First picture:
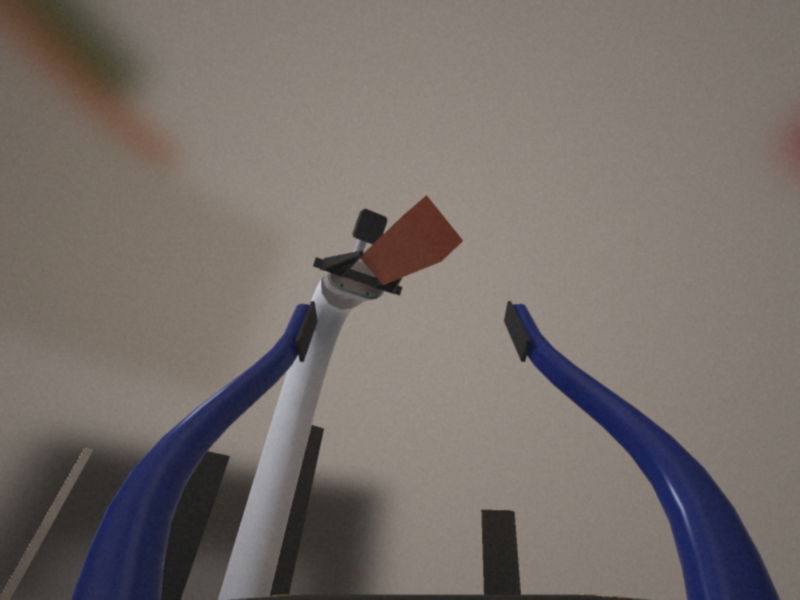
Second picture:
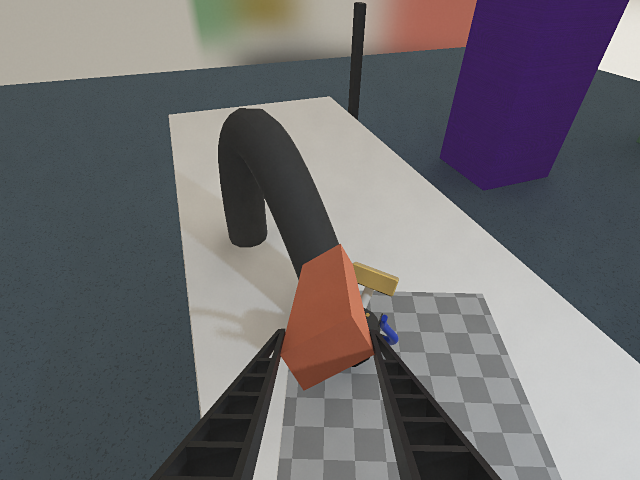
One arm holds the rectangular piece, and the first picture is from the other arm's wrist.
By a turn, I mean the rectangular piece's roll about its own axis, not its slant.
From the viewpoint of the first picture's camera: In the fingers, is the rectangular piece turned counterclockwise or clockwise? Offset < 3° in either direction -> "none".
Clockwise

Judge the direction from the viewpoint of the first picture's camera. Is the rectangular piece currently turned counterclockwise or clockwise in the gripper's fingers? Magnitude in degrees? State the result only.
Clockwise, 30°

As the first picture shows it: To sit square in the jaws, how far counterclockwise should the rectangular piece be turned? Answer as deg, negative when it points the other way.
30

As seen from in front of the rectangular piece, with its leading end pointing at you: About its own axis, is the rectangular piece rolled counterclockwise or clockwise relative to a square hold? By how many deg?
Clockwise, 30°
